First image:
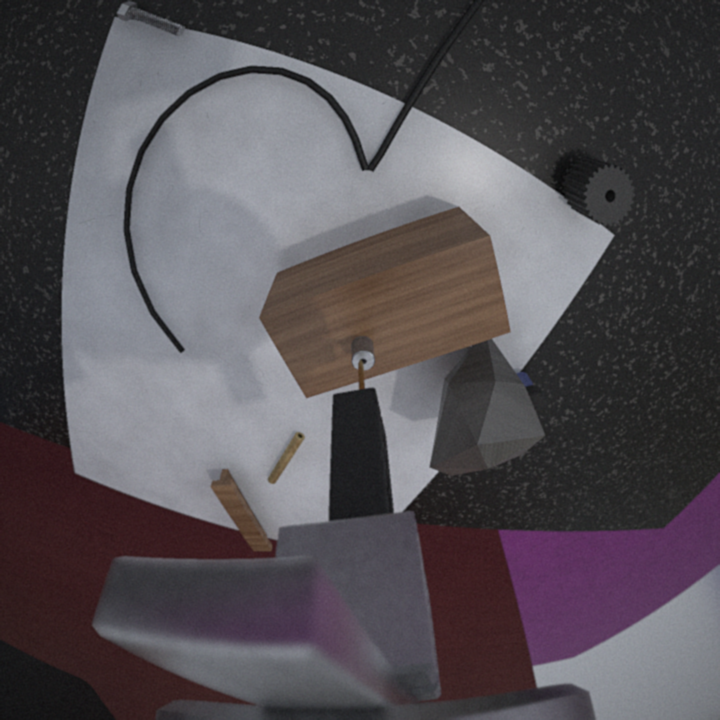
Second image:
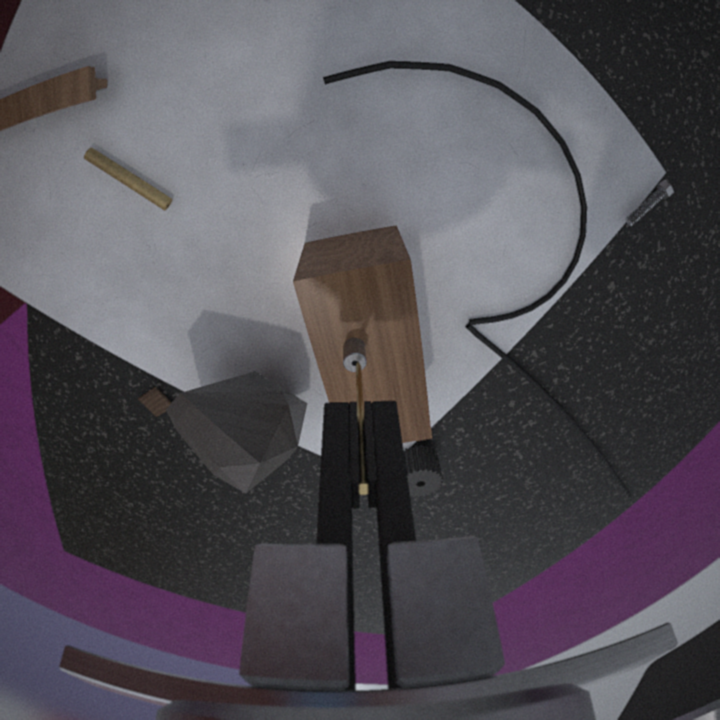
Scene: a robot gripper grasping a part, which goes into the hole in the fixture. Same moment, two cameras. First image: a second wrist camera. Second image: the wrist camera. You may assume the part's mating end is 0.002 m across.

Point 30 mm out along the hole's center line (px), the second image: [356, 421]
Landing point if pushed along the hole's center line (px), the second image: [358, 361]
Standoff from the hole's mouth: 0.2 mm
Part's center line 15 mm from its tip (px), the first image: [361, 385]
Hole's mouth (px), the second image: [354, 363]
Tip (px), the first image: [360, 359]
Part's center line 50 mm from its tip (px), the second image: [362, 472]
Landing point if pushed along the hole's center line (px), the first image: [360, 359]

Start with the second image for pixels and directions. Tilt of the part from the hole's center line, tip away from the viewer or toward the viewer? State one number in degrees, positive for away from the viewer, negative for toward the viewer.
0
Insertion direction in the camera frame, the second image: [-0.03, -0.57, 0.82]
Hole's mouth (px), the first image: [363, 361]

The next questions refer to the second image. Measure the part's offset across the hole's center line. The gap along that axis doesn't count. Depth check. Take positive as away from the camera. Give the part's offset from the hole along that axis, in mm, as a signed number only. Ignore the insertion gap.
-0.8
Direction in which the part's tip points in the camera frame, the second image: [-0.03, -0.57, 0.82]
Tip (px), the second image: [358, 361]
